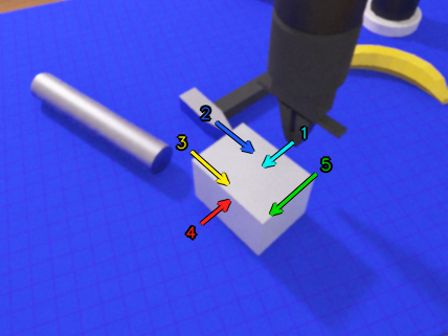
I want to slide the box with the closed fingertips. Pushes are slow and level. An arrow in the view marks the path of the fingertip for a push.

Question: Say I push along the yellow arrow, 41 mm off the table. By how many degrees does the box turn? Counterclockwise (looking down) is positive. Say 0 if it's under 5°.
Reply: 17
